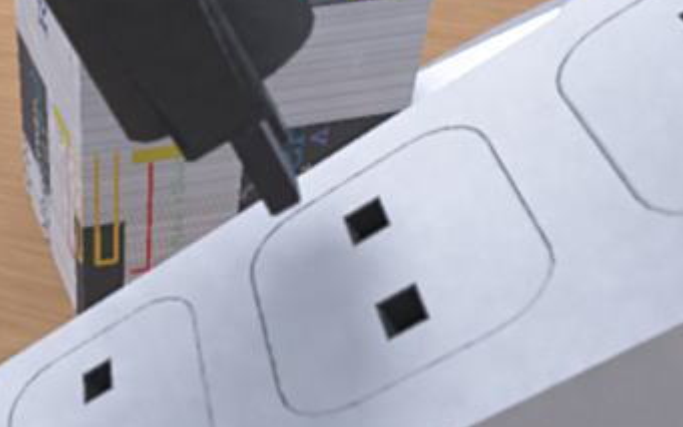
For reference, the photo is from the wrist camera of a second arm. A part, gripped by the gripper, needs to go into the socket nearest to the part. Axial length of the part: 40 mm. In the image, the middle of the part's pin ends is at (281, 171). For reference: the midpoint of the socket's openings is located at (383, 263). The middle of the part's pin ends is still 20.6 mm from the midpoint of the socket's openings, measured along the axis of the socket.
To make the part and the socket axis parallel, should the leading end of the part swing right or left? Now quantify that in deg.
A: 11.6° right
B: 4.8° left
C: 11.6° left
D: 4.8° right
D
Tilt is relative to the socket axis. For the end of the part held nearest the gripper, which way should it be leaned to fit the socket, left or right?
left
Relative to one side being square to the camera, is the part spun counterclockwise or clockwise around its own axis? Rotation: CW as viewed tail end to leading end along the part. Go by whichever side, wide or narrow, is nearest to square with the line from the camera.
clockwise
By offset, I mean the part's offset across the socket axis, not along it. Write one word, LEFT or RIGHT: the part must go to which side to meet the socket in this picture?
RIGHT
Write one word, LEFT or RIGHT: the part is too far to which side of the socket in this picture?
LEFT
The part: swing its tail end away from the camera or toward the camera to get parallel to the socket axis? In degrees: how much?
toward, 11.4°
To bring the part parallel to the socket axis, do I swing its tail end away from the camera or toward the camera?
toward
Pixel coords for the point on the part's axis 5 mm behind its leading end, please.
(263, 137)
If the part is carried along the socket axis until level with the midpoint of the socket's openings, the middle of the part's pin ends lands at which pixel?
(354, 279)
